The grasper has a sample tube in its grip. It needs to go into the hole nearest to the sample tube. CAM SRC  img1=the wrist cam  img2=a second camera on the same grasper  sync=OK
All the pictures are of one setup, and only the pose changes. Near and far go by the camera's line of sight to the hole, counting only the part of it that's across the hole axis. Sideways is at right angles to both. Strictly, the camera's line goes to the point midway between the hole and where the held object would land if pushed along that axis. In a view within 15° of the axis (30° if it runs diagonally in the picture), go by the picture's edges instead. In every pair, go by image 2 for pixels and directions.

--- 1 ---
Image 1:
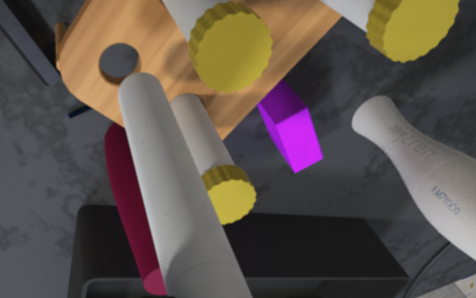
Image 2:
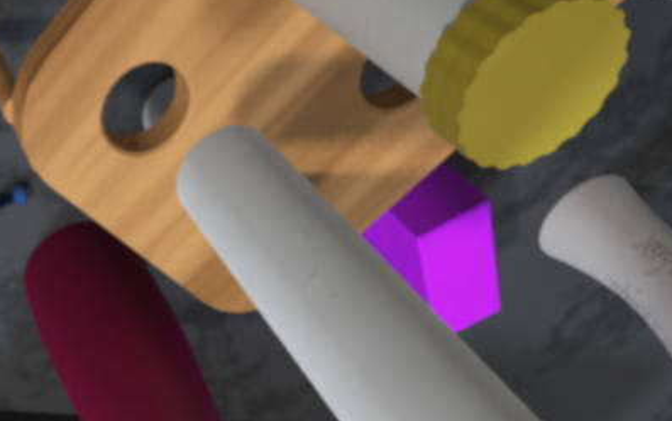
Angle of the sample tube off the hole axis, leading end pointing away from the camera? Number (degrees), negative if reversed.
0
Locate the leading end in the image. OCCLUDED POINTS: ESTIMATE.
(221, 170)
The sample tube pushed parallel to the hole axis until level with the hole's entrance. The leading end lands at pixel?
(167, 104)
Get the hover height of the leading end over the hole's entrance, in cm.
2.5 cm

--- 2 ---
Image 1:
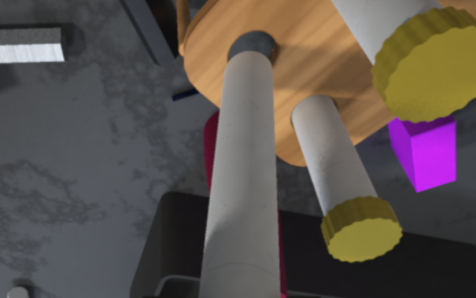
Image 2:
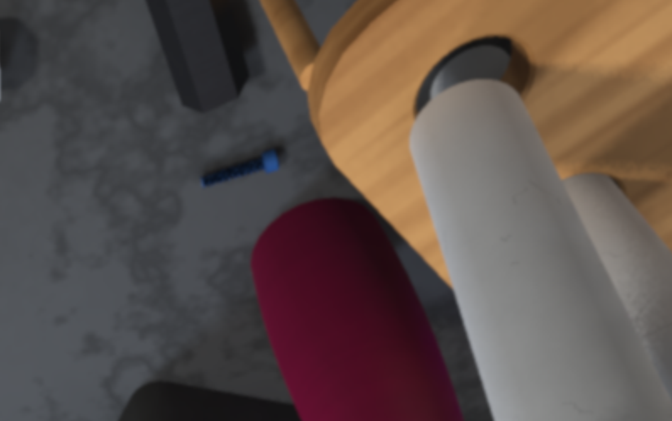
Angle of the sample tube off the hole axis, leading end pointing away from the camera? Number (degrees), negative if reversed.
+7
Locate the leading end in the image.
(464, 126)
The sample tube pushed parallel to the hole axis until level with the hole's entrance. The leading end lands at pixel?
(453, 110)
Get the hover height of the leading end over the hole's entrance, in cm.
0.5 cm
